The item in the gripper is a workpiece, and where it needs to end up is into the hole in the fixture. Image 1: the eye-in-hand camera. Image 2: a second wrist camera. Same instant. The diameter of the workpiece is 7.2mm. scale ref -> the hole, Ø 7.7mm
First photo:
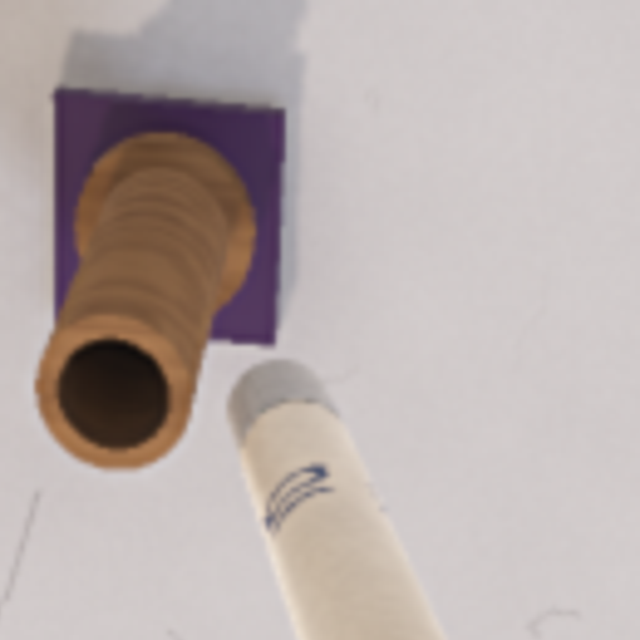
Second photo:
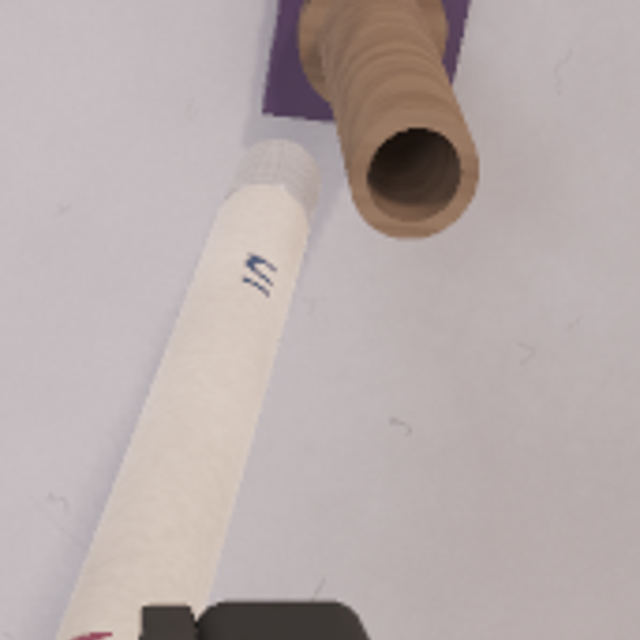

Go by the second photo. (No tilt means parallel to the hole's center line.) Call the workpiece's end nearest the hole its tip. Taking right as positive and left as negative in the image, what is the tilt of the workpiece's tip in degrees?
8°
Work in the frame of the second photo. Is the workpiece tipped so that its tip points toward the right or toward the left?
Its tip points toward the right.
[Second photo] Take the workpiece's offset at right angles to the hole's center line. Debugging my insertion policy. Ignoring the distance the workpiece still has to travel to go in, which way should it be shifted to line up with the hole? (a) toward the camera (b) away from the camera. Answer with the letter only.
b
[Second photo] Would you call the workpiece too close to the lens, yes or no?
Yes
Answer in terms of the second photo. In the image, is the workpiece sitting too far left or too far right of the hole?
Left
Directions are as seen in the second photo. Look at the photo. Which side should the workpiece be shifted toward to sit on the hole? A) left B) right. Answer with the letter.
B
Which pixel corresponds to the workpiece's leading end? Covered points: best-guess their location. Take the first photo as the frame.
(278, 410)
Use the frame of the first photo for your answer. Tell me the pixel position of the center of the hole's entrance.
(113, 394)
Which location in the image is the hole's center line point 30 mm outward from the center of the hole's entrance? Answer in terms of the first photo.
(66, 545)
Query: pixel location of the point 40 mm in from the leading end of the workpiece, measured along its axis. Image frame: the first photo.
(355, 601)
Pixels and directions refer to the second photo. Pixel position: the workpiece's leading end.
(277, 180)
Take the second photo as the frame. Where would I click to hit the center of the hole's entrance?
(414, 175)
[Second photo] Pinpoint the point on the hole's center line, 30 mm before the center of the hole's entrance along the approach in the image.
(453, 304)
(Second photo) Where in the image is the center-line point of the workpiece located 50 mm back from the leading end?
(191, 445)
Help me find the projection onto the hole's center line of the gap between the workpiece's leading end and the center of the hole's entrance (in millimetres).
3.0 mm
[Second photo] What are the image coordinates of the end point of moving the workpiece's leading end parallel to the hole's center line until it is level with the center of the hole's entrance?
(276, 169)
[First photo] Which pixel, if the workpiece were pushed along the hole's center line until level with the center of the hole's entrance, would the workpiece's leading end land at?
(280, 396)
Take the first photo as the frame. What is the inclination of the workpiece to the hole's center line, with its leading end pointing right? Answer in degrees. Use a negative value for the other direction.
-7
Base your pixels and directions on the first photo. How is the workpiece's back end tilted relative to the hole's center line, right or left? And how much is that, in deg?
Right, 7°
